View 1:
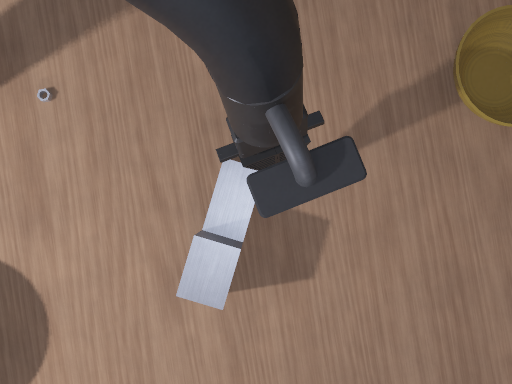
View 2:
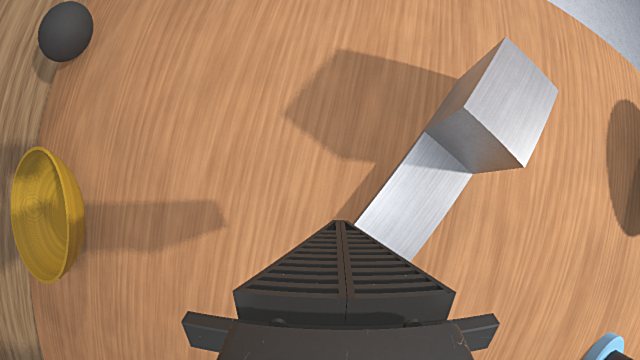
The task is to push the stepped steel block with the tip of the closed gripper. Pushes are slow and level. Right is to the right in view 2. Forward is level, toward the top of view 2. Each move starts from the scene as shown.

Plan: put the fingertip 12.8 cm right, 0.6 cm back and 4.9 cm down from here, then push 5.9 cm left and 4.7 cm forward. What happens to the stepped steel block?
It slides, and turns clockwise by about 30° (seen from above).

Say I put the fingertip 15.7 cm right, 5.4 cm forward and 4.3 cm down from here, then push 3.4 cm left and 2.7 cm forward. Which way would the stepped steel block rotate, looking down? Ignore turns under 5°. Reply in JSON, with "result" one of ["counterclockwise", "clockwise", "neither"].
{"result": "counterclockwise"}

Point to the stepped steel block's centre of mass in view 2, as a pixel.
[474, 129]
